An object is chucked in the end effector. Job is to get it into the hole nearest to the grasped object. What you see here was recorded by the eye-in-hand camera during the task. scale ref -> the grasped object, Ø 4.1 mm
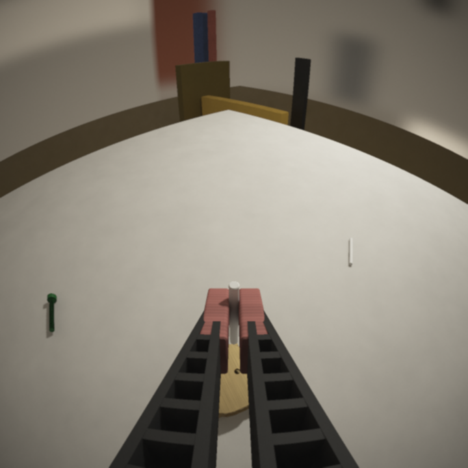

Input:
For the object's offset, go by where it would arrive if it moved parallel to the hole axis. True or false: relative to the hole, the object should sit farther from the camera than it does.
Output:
True
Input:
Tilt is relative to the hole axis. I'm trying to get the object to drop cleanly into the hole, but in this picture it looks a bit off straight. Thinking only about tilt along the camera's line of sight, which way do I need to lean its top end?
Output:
Toward the camera
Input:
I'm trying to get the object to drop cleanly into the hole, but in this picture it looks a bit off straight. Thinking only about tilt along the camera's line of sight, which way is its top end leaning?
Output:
Away from the camera
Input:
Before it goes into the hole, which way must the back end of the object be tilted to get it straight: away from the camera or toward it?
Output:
The back end must be tilted 3.4° toward the camera.
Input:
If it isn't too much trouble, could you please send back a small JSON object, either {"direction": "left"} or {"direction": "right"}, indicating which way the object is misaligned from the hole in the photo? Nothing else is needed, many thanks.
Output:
{"direction": "left"}
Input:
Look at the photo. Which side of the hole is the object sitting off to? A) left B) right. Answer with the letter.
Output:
A
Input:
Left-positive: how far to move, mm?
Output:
-2.0 mm
